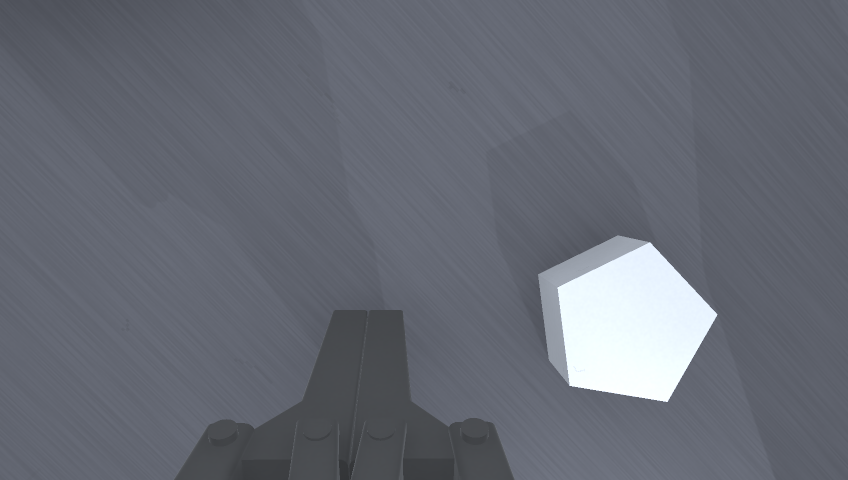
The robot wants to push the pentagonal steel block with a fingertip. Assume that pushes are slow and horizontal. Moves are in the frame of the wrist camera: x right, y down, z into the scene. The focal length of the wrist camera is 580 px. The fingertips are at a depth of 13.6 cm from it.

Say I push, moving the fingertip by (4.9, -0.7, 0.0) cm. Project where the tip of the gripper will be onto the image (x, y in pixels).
(578, 317)

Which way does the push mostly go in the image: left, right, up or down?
right

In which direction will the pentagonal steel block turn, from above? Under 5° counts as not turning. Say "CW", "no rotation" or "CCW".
no rotation

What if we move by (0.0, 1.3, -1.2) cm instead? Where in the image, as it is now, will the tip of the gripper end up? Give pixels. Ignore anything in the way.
(363, 422)

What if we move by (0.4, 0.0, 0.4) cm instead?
(387, 346)
